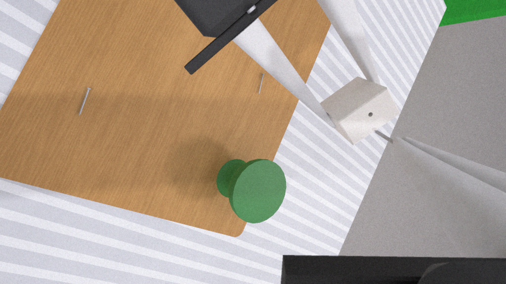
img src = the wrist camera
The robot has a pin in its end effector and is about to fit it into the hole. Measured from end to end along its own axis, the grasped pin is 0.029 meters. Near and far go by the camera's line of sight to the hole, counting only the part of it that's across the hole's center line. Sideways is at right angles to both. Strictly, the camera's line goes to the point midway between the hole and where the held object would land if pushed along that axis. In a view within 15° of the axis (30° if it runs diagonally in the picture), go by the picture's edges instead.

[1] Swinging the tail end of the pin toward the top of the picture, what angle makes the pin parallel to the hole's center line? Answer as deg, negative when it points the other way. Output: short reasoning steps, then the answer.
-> Leading end at (374, 130)
10 mm back along its center line: (383, 136)
If it were straight, that would be at (384, 137)
The difference has a component of 0.4 px toward the top of the picture
At about 2.02 px/mm, that's 0.4 / 2.02 = 0.2 mm
Its tail end leans asin(0.2 / 10) = 1° that way, so its leading end points toward the bottom of the picture
Final answer: -1
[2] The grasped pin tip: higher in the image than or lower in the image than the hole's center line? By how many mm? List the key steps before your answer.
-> Leading end at (374, 130), hole at (370, 114)
Gap along the axis ≈ 8.7 mm
Pushed straight in, it lands at (367, 125)
Its miss has a component of 11.0 px toward the bottom of the picture
Scale that way ≈ 1.83 px/mm
Offset = 11.0 / 1.83 = 6.0 mm
Final answer: lower, 6.0 mm
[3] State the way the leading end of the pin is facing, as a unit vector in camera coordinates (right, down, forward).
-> [-0.07, -0.33, 0.94]
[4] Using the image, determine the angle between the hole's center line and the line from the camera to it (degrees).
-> 33°
